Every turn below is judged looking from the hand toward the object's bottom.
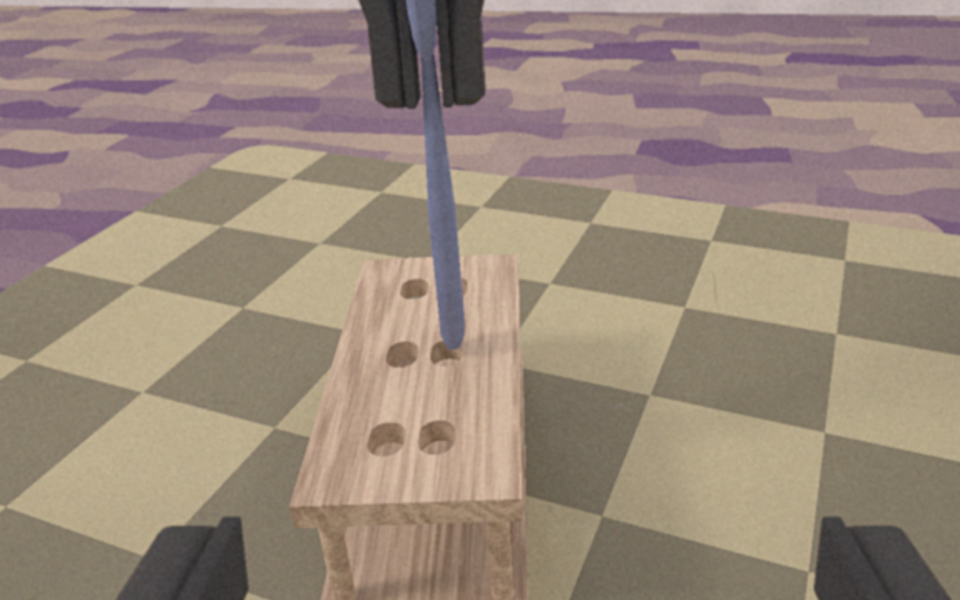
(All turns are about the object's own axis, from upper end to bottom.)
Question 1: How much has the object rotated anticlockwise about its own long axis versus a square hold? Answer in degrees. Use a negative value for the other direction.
0
